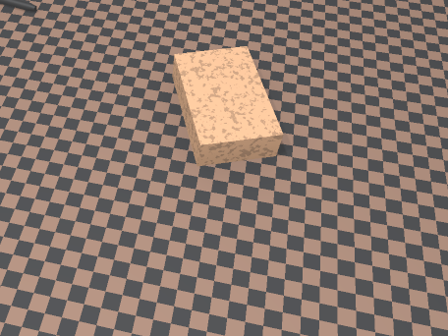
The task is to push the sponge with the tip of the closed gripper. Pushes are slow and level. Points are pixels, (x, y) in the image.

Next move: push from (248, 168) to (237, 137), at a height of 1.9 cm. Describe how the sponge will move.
It slides along with almost no turn.
